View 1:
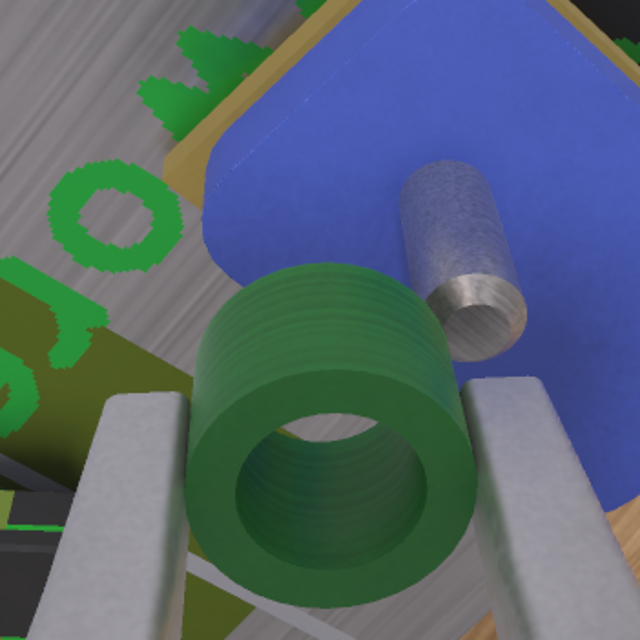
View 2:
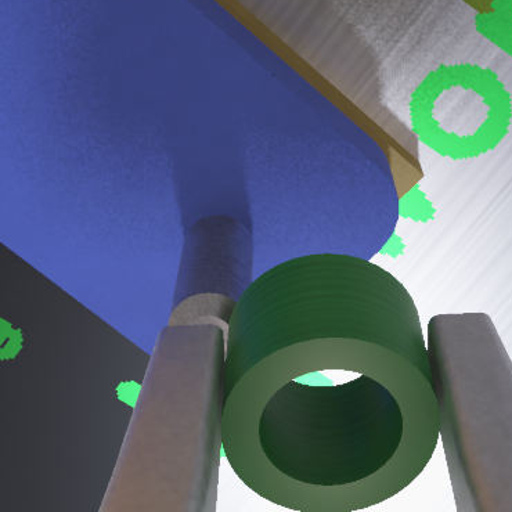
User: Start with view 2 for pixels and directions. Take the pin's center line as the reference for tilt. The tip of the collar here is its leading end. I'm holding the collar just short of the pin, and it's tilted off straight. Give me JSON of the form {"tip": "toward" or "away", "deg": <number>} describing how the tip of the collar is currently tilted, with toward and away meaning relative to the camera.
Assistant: {"tip": "toward", "deg": 4}

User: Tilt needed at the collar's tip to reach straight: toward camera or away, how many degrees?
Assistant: Away, 4°

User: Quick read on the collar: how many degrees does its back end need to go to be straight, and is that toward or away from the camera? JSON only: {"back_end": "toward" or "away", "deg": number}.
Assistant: {"back_end": "toward", "deg": 4}

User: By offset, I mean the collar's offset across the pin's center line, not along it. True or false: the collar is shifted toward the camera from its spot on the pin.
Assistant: True

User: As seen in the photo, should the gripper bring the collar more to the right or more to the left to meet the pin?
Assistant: It should bring it more to the left.
